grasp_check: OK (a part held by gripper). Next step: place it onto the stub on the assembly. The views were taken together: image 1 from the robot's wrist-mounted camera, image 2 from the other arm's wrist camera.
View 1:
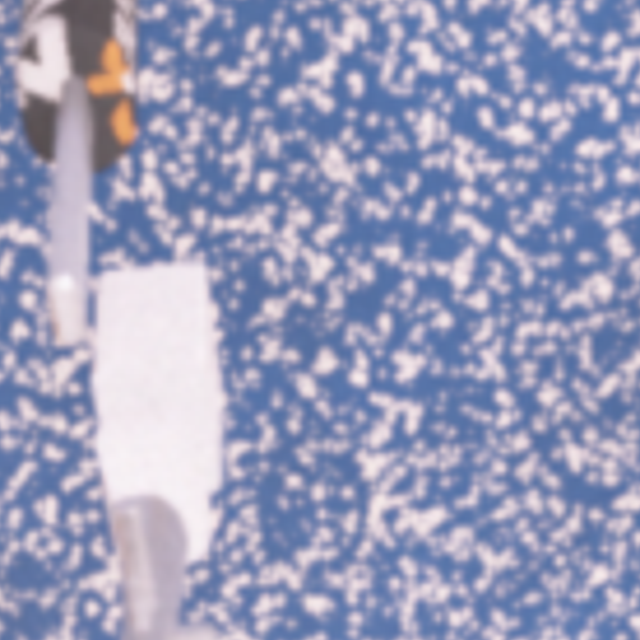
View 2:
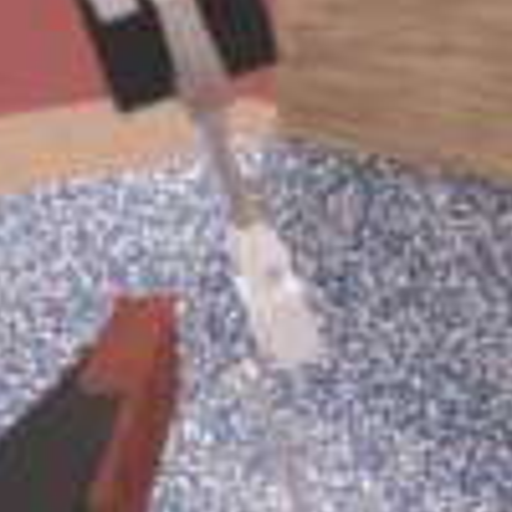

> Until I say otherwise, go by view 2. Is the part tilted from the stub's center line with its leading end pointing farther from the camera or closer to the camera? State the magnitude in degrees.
Farther, 8 degrees

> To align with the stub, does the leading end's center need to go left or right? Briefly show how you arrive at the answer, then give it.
Leading end at (290, 347), stub at (250, 366)
Gap along the axis ≈ 1.0 mm
Pushed straight on, it lands at (292, 352)
Its miss has a component of 44.4 px right
Scale that way ≈ 6.49 px/mm
Offset = 44.4 / 6.49 = 6.8 mm
Answer: Left

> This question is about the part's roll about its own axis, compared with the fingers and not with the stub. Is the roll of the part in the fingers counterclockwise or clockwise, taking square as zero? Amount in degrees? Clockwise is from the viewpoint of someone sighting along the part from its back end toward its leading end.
Counterclockwise, 7 degrees

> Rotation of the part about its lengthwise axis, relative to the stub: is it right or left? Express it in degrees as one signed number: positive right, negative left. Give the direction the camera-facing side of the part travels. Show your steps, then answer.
Across its leading end, its midline runs from (269, 357) to (312, 337)
Matched to the stub, that would run from (269, 358) to (311, 336)
So it's rolled about 1° left
Answer: -1
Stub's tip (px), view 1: (65, 315)
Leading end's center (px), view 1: (161, 329)
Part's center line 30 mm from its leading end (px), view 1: (150, 599)
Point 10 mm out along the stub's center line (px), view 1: (62, 378)
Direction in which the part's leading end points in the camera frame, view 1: [0.02, -0.71, 0.71]
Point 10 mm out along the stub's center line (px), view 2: (230, 310)
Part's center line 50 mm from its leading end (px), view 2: (186, 52)
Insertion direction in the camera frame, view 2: [0.26, 0.84, 0.47]
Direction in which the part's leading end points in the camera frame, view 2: [0.24, 0.77, 0.59]
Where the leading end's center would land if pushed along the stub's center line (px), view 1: (161, 323)

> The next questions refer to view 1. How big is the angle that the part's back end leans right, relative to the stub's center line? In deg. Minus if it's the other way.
-1

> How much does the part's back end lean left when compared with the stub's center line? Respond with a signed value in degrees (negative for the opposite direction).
1
